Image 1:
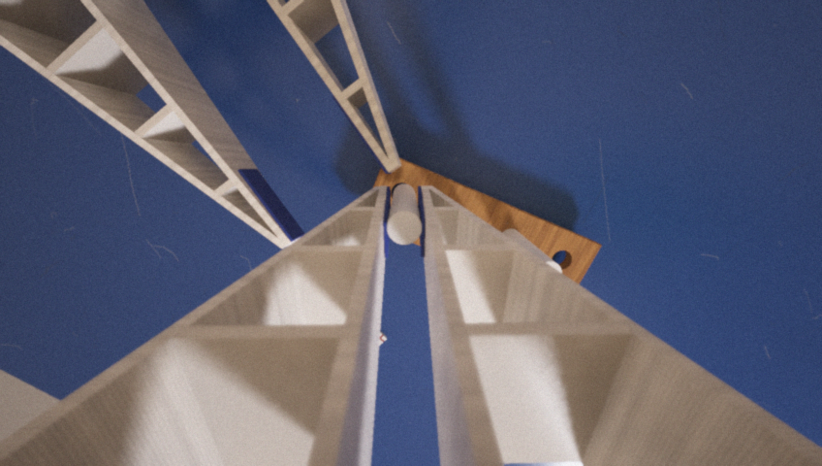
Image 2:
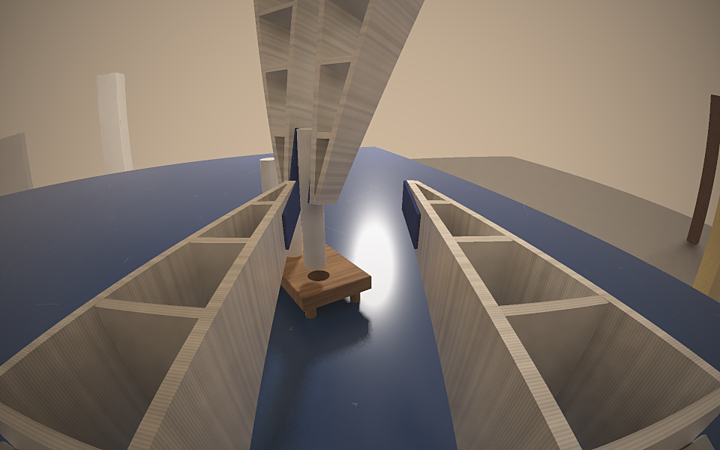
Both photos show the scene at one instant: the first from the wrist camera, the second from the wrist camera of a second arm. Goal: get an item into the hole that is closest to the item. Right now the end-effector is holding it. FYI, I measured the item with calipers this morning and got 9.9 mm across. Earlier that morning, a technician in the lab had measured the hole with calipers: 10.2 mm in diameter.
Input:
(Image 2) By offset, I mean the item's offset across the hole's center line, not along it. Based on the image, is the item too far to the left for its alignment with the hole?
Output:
Yes
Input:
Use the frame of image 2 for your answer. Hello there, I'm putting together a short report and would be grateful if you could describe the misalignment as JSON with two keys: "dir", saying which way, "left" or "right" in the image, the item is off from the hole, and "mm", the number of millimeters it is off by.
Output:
{"dir": "left", "mm": 1.1}
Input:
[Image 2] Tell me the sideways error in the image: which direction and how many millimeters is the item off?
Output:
Left, 1.1 mm
